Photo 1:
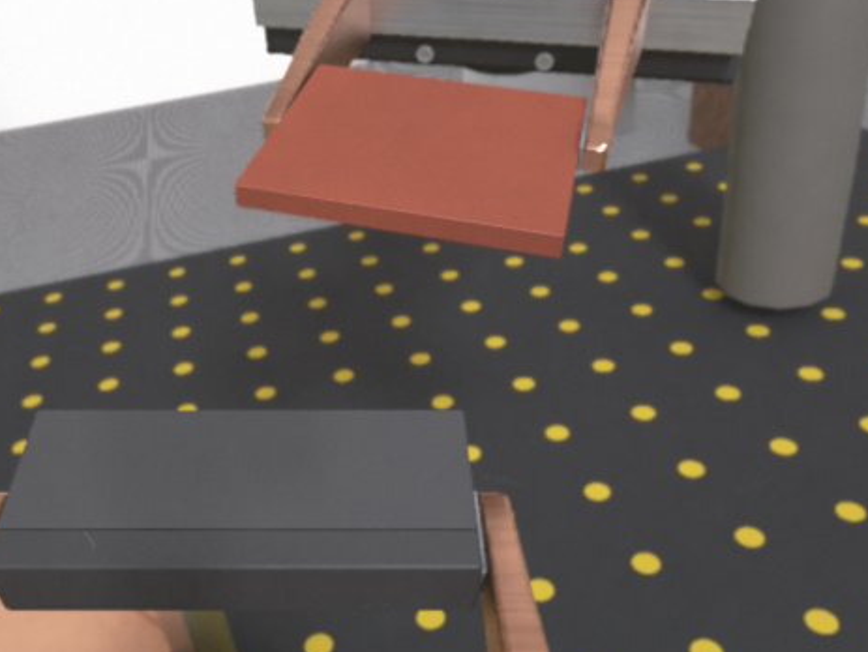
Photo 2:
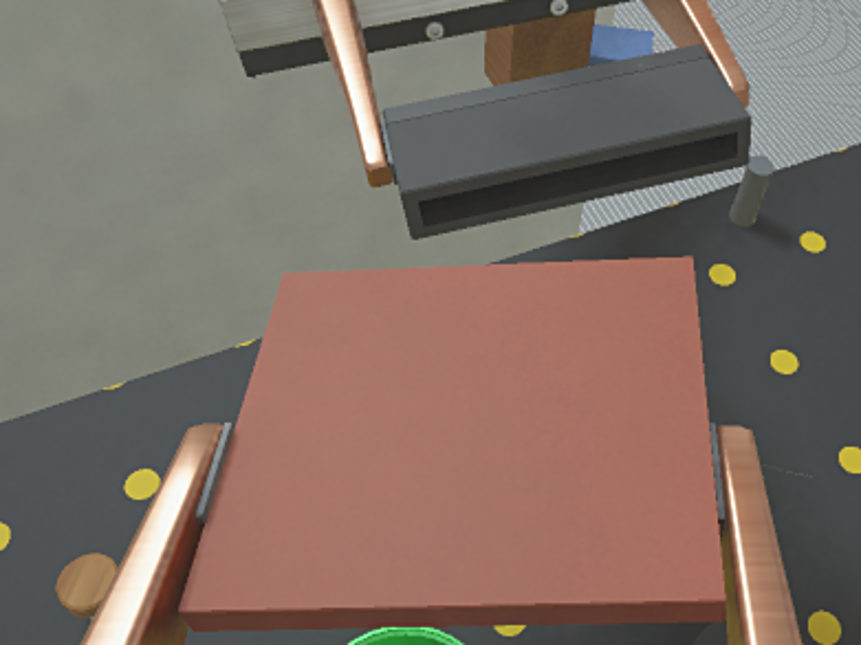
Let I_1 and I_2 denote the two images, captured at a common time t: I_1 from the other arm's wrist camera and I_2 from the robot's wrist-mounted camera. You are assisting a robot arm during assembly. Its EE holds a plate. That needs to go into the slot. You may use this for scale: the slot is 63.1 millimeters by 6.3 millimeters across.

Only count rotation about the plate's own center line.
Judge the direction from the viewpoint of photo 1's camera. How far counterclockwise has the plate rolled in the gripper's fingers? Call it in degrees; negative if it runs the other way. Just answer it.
-3
